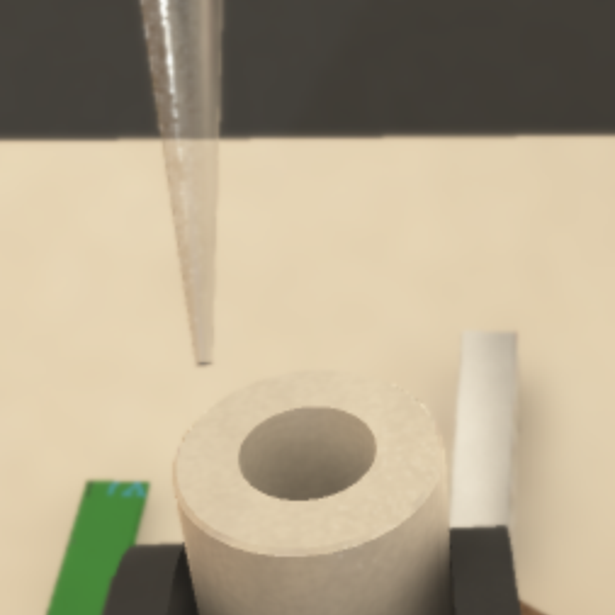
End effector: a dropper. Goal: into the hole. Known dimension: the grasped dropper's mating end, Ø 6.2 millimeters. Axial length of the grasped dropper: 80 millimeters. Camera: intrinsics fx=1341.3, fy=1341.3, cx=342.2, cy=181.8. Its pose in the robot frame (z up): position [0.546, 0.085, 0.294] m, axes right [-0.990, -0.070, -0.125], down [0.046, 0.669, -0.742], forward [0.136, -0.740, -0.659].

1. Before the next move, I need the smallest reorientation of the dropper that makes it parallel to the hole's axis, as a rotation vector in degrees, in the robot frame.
[-26, -1, -1]
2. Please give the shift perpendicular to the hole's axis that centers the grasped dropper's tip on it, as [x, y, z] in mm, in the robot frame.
[-5.8, -3.5, -0.9]
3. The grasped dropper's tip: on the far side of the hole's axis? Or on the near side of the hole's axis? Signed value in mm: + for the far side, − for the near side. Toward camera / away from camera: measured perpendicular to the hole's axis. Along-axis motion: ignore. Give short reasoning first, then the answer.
Leading end at (204, 364), hole at (307, 451)
Gap along the axis ≈ 11.3 mm
Pushed straight in, it lands at (225, 484)
Its miss has a component of 18.6 px to the near side
Scale that way ≈ 8.89 px/mm
Offset = 18.6 / 8.89 = 2.1 mm
Final answer: -2.1
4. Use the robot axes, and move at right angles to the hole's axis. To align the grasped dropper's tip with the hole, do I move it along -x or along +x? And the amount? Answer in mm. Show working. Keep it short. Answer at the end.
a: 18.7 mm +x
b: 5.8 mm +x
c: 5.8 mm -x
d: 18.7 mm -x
Move right ≈ 6.5 mm, along [-0.97, -0.23, -0.07]
Move to the far side ≈ 2.1 mm, along [0.24, -0.95, -0.19]
x: 6.5 × -0.97 + 2.1 × 0.24 = -5.8 mm
Final answer: c
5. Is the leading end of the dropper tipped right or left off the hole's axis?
left
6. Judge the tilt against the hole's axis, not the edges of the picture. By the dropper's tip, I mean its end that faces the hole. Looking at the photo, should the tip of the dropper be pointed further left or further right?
It should be pointed further right.
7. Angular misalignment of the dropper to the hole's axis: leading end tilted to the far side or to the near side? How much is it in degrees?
25° to the near side
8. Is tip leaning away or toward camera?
toward
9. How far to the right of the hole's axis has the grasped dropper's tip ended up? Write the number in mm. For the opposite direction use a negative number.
-6.5
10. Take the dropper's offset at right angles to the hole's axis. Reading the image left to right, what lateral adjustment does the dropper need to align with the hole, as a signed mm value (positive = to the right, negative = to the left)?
+6.5 mm
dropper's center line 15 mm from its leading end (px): (191, 151)
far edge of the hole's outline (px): (298, 408)
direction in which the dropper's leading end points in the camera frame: [0.05, 1.00, 0.07]
